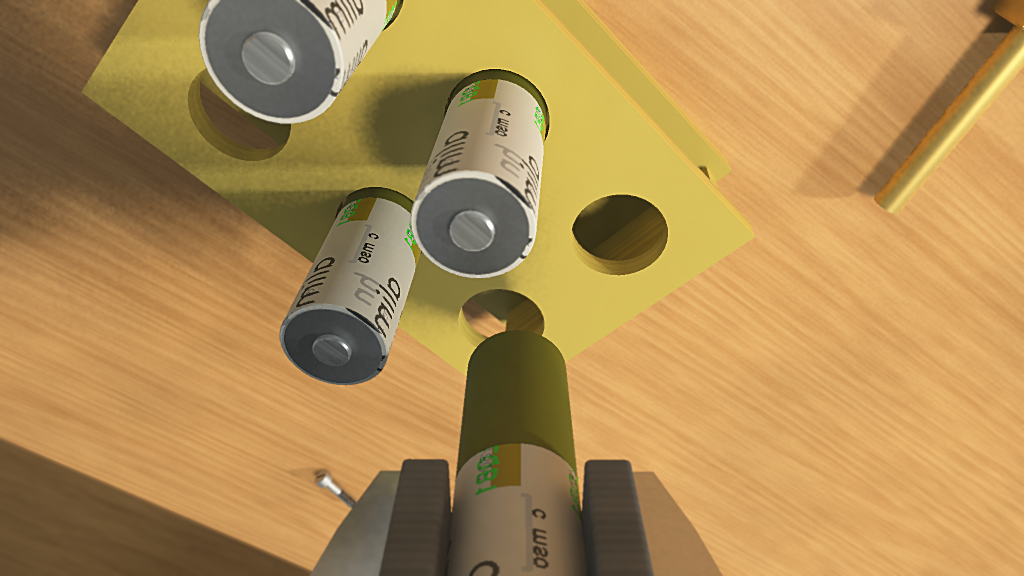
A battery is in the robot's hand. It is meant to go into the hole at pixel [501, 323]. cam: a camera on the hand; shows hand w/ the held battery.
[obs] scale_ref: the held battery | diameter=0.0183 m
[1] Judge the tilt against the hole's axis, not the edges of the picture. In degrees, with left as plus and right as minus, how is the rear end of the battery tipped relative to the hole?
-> -3°
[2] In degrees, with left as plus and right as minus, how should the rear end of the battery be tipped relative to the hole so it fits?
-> +3°
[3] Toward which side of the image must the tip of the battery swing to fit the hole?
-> Right
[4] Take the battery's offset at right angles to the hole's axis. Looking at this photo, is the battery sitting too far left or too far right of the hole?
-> It's sitting too far right.
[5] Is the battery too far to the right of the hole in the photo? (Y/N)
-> Y
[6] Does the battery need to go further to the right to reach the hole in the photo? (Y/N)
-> N
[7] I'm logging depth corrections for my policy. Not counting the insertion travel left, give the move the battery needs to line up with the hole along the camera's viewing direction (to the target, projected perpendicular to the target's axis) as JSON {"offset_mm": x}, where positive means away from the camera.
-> {"offset_mm": 12.5}
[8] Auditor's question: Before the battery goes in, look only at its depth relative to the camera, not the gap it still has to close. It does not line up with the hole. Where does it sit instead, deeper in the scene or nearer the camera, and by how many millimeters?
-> Nearer the camera, 12.5 mm
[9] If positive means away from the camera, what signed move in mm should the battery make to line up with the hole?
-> +12.5 mm
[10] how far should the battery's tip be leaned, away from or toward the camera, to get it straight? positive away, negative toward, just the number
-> -10°
